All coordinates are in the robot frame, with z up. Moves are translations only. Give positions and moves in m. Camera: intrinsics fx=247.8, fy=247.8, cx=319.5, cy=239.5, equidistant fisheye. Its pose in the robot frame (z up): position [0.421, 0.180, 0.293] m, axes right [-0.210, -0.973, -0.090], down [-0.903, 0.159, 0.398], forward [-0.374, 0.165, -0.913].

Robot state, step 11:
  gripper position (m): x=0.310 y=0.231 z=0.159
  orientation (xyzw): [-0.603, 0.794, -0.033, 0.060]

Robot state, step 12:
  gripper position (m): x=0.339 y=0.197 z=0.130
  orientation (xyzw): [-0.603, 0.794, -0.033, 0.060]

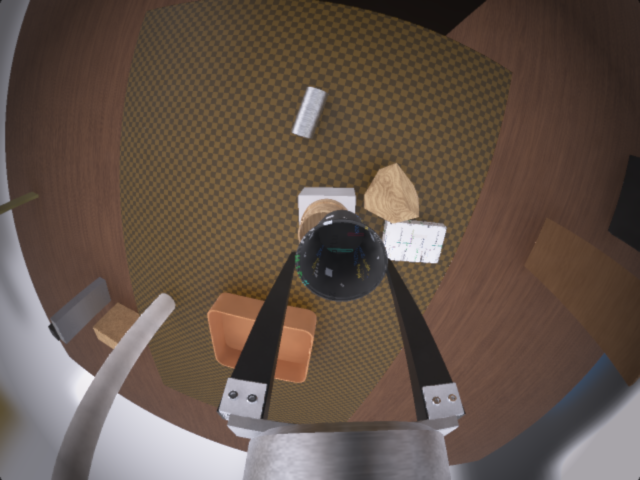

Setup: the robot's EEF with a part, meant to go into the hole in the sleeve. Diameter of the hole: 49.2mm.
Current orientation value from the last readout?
[-0.603, 0.794, -0.033, 0.060]
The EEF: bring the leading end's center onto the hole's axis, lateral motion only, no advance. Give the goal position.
x=0.334 y=0.216 z=0.130
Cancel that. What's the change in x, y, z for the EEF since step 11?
x=0.029 y=-0.034 z=-0.029
